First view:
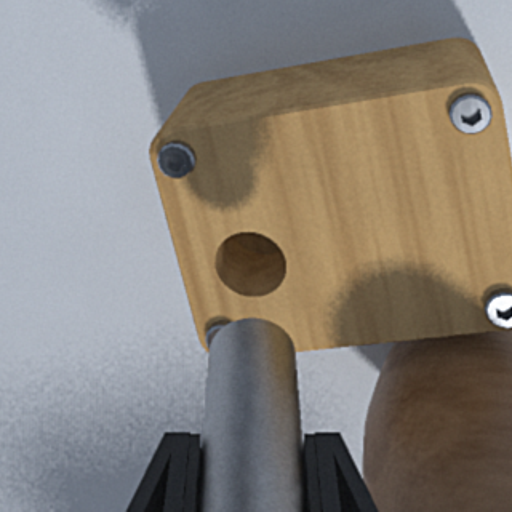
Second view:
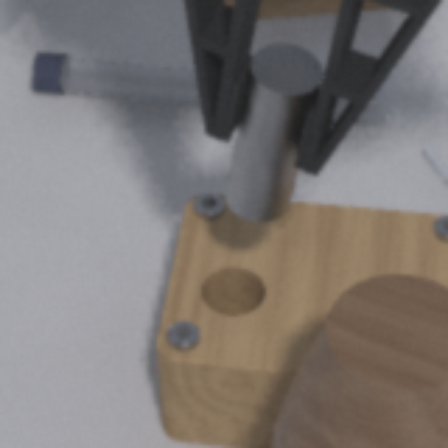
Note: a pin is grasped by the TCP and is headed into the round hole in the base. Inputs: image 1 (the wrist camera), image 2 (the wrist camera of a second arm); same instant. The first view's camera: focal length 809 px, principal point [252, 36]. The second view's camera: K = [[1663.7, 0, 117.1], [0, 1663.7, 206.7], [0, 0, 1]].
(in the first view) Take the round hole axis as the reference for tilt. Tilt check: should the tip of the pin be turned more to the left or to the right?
right
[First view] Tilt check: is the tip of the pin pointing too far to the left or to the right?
left
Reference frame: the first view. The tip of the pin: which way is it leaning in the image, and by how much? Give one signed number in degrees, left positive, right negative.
9°
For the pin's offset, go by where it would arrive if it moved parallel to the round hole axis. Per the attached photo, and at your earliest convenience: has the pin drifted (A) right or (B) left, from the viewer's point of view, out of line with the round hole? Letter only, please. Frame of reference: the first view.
A
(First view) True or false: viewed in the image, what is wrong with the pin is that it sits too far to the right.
True
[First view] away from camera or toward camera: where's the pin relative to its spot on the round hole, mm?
toward camera, 2.7 mm
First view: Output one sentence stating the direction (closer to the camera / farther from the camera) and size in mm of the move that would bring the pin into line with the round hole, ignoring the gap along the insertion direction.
Move it 2.7 mm farther from the camera.
